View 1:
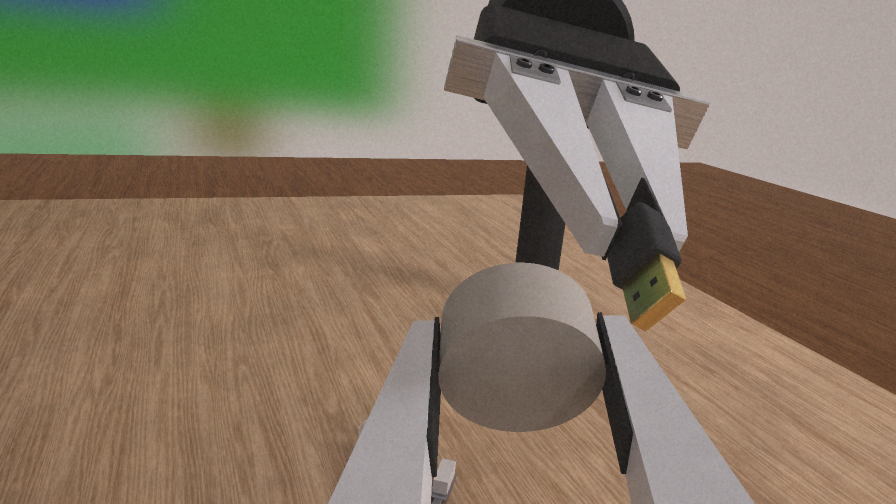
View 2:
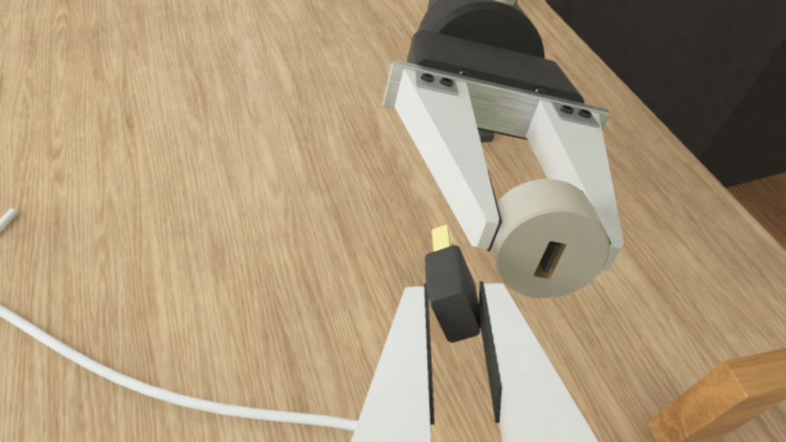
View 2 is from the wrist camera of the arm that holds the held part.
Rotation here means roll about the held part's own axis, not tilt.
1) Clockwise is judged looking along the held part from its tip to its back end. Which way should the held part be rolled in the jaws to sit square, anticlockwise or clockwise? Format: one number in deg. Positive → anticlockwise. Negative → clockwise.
19
